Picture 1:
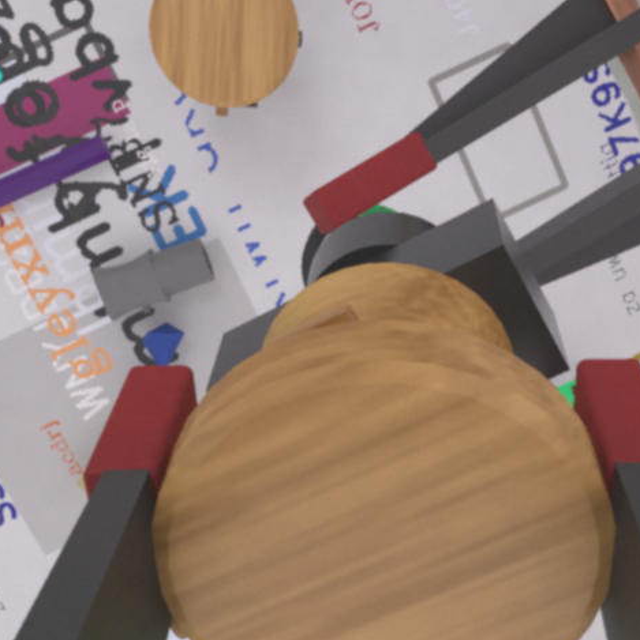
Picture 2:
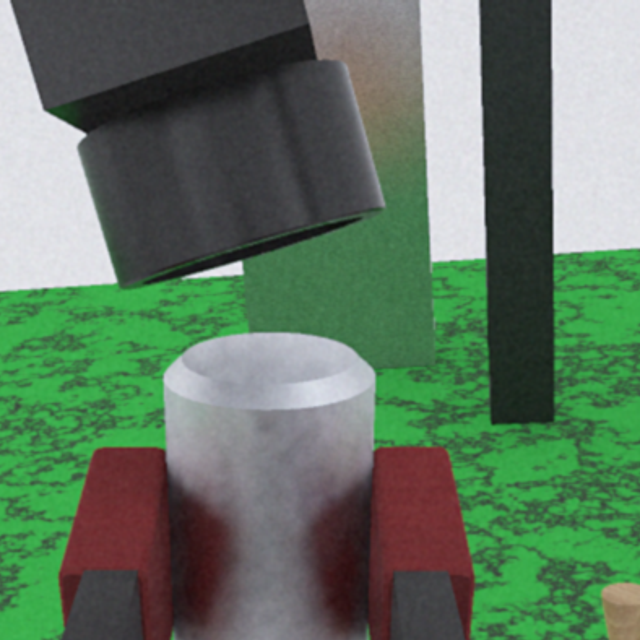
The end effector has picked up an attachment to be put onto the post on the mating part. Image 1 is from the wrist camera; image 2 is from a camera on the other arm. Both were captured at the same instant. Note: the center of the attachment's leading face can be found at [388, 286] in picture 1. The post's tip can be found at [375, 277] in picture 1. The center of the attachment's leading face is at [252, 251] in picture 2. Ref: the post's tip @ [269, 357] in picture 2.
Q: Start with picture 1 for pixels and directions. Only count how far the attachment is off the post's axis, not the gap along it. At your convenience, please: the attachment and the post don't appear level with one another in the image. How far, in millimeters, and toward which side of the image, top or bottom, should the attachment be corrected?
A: Toward the top, 0.9 mm
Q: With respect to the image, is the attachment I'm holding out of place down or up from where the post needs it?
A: down
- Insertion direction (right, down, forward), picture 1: [-0.07, -0.14, 0.99]
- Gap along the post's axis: 11.8 mm
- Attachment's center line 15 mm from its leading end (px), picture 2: [211, 108]
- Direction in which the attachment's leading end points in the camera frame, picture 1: [0.00, -0.49, 0.87]
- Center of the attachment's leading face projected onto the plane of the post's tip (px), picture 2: [253, 360]
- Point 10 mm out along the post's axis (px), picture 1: [378, 280]
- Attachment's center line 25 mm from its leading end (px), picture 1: [387, 353]
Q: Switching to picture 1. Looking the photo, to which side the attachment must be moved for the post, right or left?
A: Left
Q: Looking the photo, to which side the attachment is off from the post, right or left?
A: Right
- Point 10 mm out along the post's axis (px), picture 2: [268, 265]
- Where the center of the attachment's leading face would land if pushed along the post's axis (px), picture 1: [384, 282]
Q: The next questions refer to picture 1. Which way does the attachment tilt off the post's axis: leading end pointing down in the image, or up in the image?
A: Up
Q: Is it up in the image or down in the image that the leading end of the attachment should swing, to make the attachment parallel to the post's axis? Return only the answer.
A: Down
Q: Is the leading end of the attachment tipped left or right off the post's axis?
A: Right
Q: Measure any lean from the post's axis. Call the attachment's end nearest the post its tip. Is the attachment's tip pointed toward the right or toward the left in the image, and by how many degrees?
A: Toward the right, 4°
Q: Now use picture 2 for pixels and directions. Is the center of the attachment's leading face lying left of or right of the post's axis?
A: Left
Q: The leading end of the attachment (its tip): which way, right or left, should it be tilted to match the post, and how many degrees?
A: Left, 16°
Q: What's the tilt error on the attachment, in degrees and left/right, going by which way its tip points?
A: 16° right
